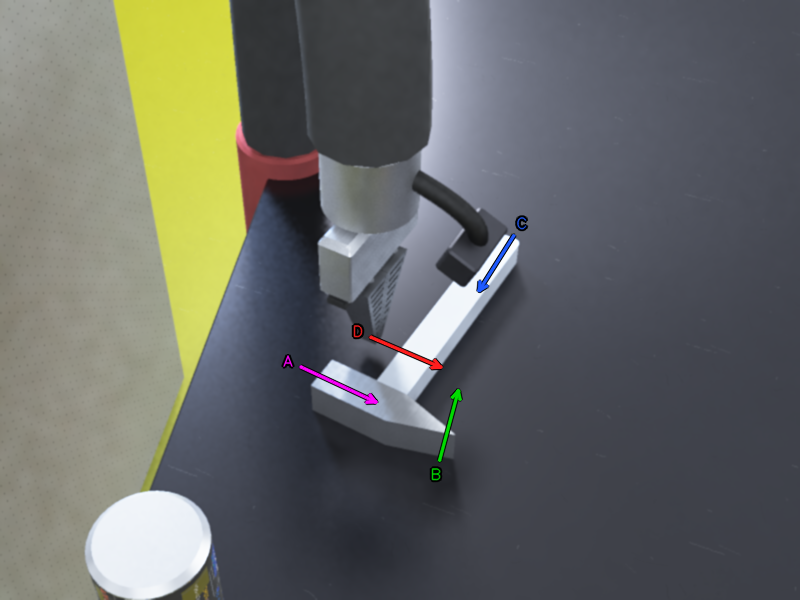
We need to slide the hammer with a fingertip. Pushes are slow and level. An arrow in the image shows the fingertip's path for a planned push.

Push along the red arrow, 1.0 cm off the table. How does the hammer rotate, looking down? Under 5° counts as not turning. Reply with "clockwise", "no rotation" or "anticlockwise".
clockwise
